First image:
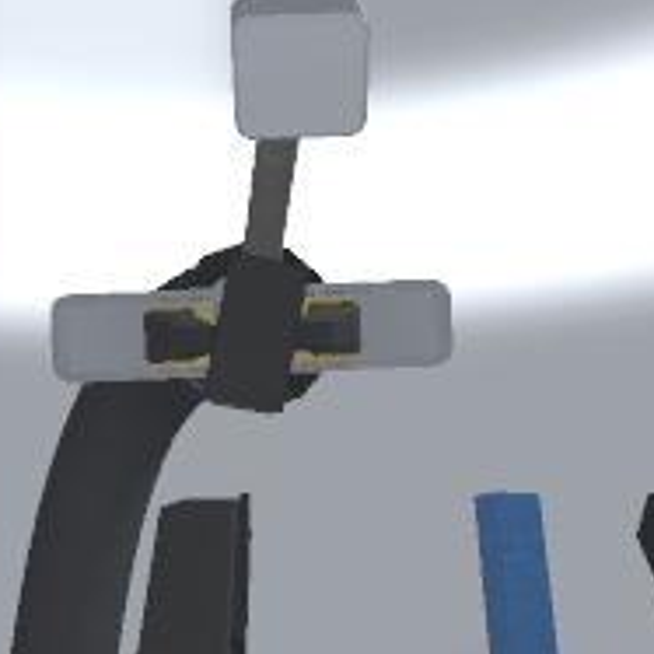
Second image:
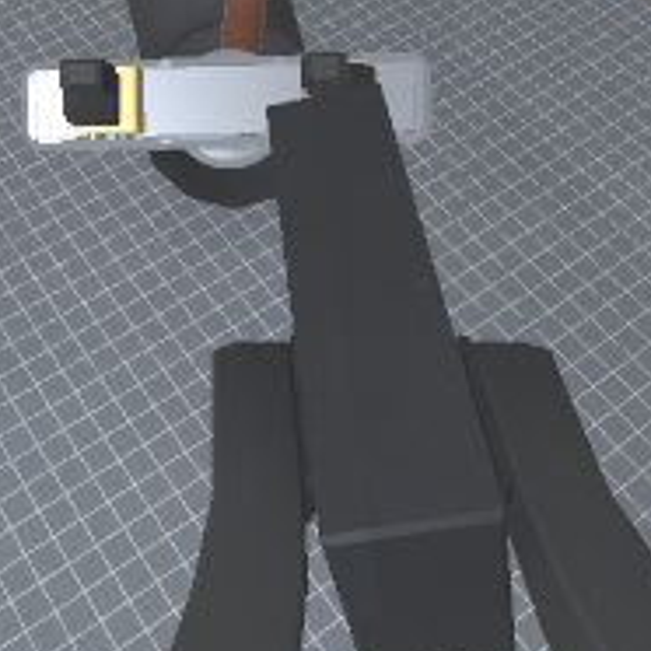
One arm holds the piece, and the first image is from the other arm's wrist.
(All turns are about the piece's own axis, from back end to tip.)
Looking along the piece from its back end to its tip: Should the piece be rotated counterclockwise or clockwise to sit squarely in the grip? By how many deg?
clockwise, 14°
